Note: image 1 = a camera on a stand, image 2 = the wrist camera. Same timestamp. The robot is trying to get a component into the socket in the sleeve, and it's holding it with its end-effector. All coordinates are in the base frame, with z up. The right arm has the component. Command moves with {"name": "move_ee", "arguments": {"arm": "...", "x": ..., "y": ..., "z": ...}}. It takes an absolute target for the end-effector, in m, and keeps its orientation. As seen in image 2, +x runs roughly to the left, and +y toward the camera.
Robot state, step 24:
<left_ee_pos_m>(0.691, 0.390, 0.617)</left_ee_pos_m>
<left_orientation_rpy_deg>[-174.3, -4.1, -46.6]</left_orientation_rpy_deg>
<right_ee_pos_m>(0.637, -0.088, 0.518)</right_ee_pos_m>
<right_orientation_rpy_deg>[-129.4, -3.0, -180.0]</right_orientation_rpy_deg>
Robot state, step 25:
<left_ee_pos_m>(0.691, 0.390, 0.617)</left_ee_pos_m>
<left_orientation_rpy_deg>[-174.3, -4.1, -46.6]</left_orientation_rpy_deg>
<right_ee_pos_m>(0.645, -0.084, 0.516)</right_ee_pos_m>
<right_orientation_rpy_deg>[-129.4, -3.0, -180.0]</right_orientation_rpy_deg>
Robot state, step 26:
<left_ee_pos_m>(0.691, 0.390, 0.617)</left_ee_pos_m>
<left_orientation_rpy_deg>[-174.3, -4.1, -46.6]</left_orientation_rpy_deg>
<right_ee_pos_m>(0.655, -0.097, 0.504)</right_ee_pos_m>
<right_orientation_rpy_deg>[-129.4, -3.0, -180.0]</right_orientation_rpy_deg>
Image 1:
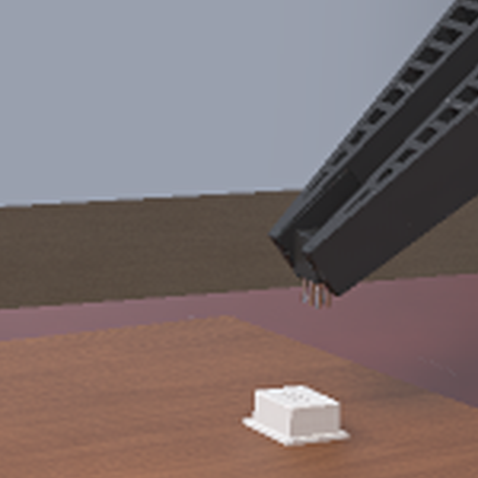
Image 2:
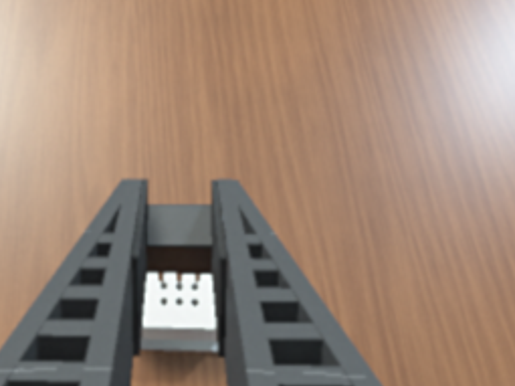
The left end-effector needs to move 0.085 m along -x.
{"name": "move_ee", "arguments": {"arm": "left", "x": 0.606, "y": 0.390, "z": 0.617}}

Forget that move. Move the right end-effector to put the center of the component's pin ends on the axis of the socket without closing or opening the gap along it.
{"name": "move_ee", "arguments": {"arm": "right", "x": 0.654, "y": -0.101, "z": 0.504}}

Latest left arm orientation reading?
[-174.3, -4.1, -46.6]
